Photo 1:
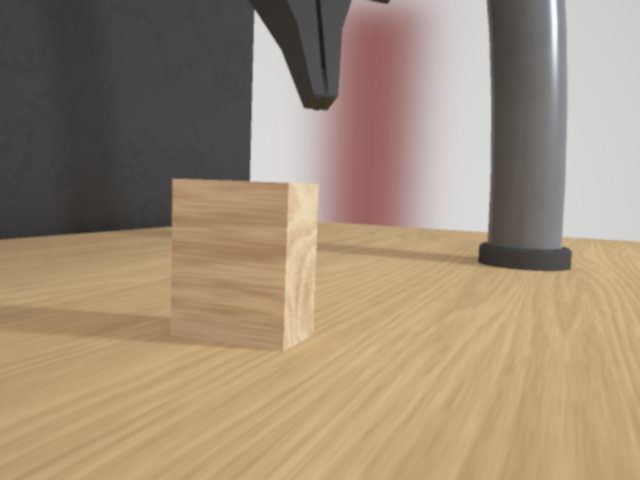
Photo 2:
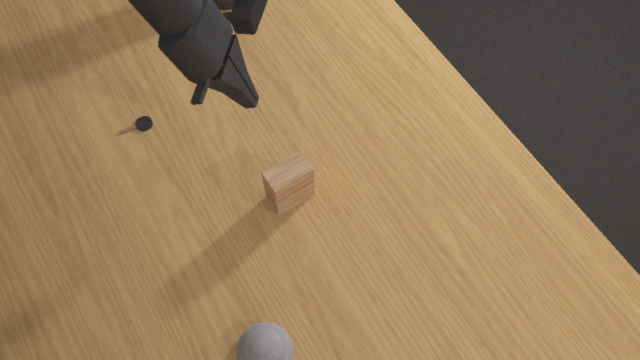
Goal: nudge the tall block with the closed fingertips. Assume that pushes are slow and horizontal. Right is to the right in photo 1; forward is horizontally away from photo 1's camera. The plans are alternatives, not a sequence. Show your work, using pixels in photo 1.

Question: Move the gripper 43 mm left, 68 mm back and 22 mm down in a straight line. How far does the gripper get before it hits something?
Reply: Path of the gripper's tip: (321, 104) to (230, 126)
Height above the table: 120 mm to 99 mm
Nothing is in the way.
Answer: All the way

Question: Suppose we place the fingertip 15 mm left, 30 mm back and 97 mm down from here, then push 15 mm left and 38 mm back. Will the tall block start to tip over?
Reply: Center of mass: (245, 259)
Path: (287, 273) to (252, 284)
The push is 23 mm up, and the edge of the base is 17 mm past the center of mass.
Tipping takes table friction over about 0.7, and most tables have less.
Answer: No.
